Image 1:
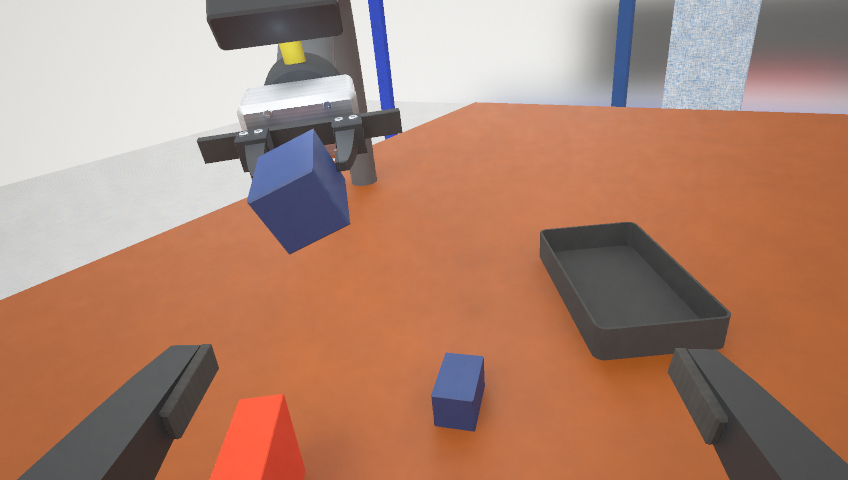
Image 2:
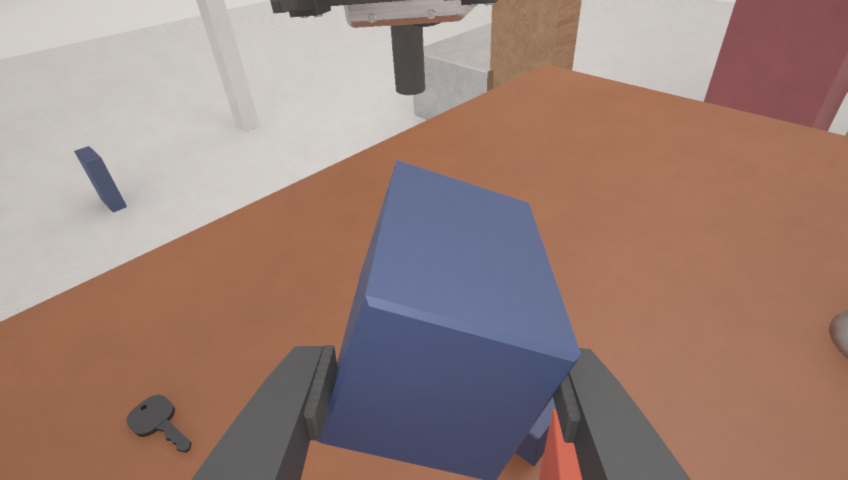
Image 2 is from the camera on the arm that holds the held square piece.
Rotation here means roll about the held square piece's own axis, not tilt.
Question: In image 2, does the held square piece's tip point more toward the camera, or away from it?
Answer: Away
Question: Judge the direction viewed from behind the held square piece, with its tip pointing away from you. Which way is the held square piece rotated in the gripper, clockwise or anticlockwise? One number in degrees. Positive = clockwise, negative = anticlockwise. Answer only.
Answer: 19
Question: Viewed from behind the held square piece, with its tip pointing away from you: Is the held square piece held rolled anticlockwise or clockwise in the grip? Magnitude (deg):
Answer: Clockwise, 19°
